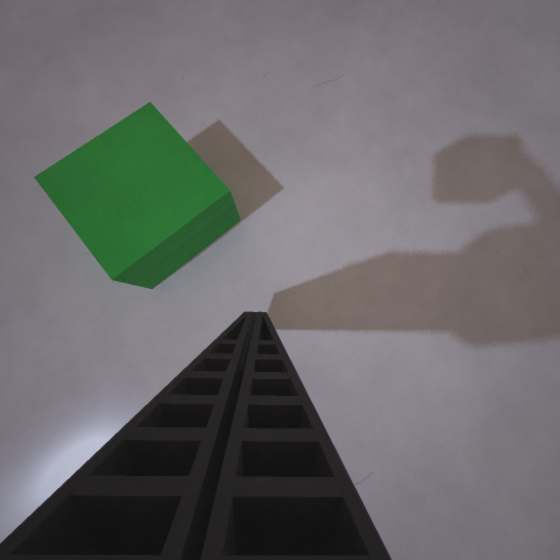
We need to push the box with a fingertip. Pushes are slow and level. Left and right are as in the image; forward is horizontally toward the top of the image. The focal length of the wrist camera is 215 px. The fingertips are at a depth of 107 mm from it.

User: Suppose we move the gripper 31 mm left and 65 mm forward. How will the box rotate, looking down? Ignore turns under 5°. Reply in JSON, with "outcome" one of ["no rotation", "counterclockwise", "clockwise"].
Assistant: {"outcome": "counterclockwise"}
